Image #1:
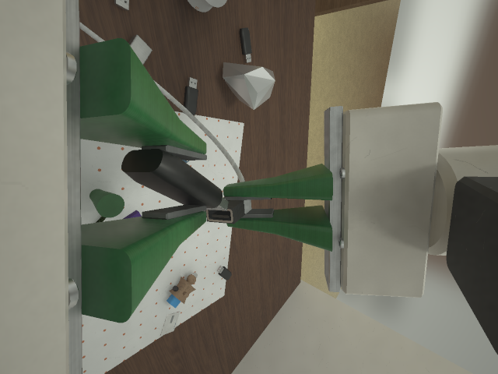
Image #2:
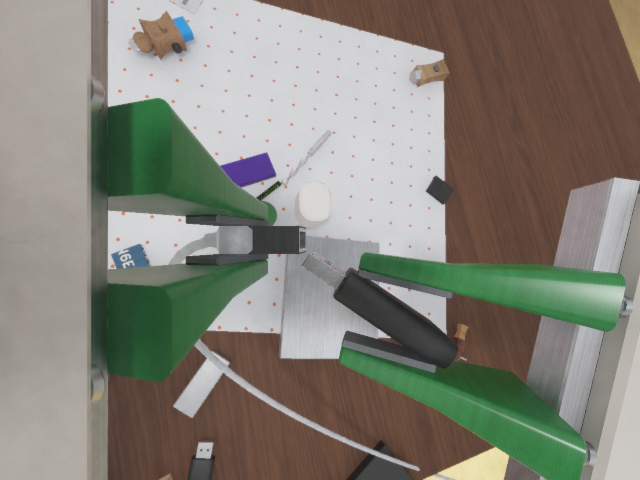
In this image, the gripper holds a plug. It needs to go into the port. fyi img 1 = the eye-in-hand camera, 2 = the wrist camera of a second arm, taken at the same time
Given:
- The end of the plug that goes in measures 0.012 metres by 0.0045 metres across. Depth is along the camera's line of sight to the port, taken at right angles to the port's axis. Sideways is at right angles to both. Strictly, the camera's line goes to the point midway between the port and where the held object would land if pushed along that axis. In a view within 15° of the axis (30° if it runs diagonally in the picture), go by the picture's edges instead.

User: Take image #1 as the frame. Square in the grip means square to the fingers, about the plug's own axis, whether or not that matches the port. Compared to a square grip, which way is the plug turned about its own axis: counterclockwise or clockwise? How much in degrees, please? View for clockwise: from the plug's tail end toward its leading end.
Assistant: 0°
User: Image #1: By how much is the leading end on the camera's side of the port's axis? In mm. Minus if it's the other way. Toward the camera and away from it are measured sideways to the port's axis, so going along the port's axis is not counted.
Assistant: 3
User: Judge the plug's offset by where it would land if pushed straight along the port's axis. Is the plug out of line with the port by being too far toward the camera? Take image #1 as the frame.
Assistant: Yes
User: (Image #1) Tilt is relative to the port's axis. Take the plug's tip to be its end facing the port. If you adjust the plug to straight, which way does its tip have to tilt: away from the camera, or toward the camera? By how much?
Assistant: Toward the camera, 19 degrees
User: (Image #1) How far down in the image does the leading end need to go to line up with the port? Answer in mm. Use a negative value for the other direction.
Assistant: 5
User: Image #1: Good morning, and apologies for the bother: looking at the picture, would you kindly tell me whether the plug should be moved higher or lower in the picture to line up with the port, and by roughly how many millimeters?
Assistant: Lower, by 5 mm
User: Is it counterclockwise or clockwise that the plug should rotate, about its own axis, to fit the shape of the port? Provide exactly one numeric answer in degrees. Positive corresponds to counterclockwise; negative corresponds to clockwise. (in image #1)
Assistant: 0
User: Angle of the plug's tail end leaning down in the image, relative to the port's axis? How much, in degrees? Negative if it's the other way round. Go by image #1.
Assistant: -28
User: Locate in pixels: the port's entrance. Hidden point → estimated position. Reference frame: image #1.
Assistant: (219, 215)
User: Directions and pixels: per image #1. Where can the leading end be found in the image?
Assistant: (216, 205)
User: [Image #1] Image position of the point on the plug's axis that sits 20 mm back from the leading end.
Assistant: (192, 191)
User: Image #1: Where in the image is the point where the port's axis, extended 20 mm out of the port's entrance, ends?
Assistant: (195, 231)
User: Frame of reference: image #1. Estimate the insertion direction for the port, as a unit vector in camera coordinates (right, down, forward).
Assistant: [0.38, -0.23, 0.90]
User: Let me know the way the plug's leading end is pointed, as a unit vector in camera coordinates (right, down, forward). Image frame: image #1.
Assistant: [0.35, 0.35, 0.87]
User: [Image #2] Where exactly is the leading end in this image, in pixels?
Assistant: (308, 258)
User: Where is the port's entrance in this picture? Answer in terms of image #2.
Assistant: (302, 239)
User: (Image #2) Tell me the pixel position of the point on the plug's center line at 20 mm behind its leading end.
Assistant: (364, 296)
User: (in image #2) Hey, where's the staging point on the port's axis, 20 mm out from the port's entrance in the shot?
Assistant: (370, 239)
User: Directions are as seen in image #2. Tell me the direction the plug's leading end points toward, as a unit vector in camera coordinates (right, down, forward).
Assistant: [-0.83, -0.55, 0.08]
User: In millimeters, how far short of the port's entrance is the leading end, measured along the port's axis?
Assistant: 2 mm
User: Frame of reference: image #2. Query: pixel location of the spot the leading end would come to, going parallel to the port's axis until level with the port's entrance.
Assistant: (302, 258)
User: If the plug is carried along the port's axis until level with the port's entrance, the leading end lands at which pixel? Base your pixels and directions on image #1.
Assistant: (218, 204)
